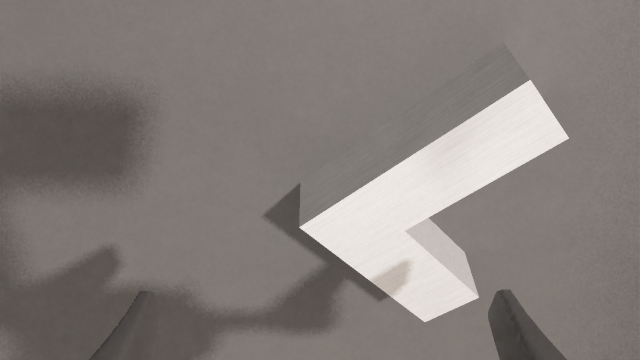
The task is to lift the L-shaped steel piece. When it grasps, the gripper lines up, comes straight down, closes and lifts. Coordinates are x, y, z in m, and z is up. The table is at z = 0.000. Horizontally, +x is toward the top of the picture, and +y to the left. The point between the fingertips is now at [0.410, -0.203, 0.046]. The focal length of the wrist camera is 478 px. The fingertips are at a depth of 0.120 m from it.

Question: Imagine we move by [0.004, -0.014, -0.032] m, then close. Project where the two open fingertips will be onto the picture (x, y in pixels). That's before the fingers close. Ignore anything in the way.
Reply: [229, 205] and [511, 205]

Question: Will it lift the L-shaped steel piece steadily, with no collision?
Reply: Yes

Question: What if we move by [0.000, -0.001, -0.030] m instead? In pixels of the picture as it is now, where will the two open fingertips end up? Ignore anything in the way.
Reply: [186, 218] and [467, 217]

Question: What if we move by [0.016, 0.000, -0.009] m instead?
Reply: [151, 235] and [497, 234]
